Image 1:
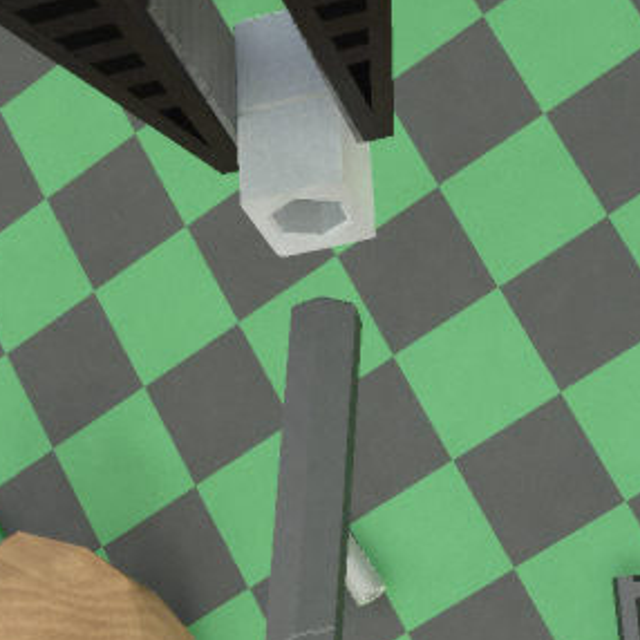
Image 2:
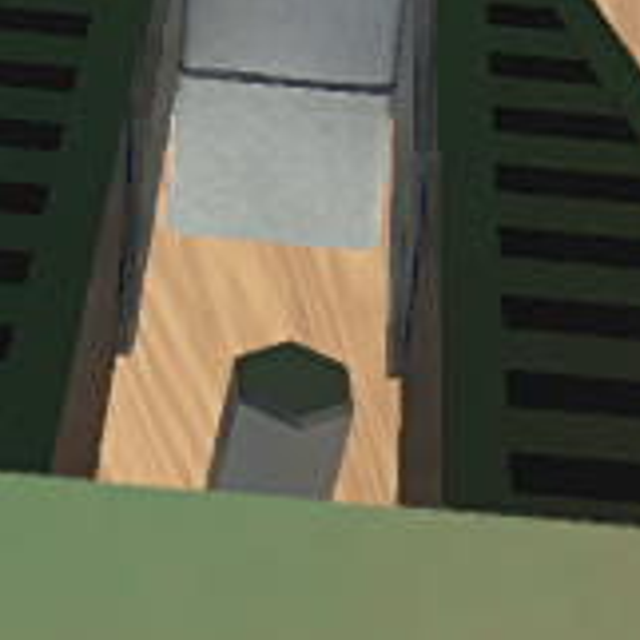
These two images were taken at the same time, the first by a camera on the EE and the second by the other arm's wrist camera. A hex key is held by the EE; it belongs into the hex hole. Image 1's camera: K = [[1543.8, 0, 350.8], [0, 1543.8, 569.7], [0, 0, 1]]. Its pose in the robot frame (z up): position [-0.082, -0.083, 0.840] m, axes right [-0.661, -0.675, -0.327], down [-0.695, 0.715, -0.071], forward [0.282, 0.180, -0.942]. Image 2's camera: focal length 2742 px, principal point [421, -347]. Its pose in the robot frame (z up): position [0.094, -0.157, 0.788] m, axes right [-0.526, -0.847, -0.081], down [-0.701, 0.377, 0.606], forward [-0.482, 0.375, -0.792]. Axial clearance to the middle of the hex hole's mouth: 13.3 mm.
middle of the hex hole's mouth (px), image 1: [309, 220]
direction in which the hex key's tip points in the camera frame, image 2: [0.21, -0.89, -0.40]
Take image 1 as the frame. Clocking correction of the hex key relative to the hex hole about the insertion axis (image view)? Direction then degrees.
CCW 7 deg
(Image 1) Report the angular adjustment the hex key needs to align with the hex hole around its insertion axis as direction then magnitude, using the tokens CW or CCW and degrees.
CCW 7
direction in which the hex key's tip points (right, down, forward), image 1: [0.06, -0.95, 0.31]
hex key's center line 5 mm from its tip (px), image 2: [280, 442]
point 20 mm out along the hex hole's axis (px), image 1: [318, 381]
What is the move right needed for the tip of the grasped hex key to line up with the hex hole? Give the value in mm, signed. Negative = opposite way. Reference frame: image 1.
-1
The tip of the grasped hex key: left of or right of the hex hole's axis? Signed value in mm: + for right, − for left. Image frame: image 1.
1
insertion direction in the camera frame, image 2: [0.10, -0.89, -0.45]
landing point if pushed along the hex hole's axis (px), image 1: [320, 204]
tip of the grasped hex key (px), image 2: [295, 377]
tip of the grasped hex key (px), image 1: [327, 311]
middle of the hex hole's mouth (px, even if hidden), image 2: [278, 169]
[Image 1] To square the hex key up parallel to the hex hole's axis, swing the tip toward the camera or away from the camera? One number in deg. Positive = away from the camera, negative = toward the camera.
-1
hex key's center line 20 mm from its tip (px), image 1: [315, 482]
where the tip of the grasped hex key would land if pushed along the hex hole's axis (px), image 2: [314, 202]
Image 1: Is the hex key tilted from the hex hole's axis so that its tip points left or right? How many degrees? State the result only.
7 deg right
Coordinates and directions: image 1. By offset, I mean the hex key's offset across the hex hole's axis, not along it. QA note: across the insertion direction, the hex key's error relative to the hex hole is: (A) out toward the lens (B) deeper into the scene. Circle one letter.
A
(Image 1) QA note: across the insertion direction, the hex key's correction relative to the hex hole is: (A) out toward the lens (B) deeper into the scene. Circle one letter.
B
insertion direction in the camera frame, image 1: [-0.06, -0.95, 0.30]
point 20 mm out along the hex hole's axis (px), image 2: [253, 426]
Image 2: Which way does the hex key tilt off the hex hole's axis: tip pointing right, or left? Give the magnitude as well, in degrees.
6 deg right
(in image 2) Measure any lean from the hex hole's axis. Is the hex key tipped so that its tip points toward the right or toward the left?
Its tip points toward the right.
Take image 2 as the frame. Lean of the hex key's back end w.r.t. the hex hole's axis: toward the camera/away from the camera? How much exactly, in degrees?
3 deg toward
